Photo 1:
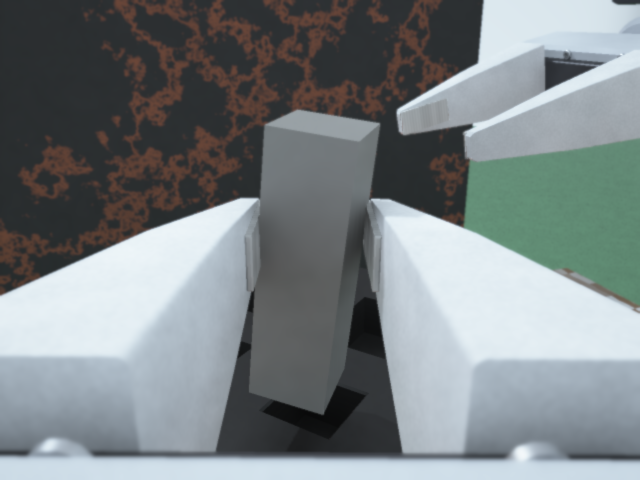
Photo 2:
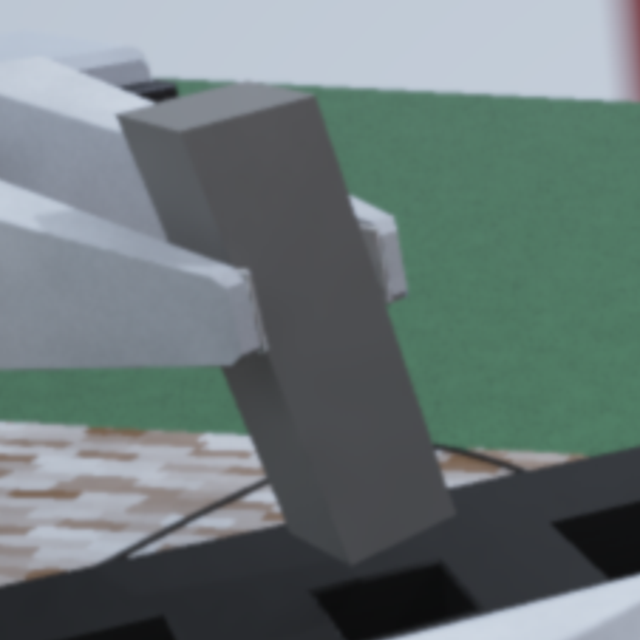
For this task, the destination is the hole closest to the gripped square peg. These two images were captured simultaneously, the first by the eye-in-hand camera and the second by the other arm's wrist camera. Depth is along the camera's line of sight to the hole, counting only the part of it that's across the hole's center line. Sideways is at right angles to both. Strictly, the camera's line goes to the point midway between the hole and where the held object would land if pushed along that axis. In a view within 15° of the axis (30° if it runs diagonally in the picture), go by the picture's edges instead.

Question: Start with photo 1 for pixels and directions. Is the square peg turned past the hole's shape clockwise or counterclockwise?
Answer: counterclockwise
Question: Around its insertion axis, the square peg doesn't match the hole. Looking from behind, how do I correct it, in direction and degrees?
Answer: Clockwise by 14°
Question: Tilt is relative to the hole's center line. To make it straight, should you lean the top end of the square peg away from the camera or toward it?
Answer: away
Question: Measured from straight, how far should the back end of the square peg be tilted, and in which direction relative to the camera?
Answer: 4°, away from the camera
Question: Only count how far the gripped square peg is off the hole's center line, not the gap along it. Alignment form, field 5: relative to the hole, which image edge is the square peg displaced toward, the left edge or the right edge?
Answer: Left edge
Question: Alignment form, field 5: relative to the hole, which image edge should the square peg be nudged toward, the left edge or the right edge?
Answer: Right edge
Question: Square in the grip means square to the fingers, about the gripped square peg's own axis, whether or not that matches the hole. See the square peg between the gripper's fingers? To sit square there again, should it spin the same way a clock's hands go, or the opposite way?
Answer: It should spin the opposite way to a clock's hands, by 18°.
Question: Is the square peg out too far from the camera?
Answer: No
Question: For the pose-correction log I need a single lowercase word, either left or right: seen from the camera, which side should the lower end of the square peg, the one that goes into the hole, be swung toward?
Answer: right
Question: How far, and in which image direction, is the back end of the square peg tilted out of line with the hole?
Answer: 6° to the right
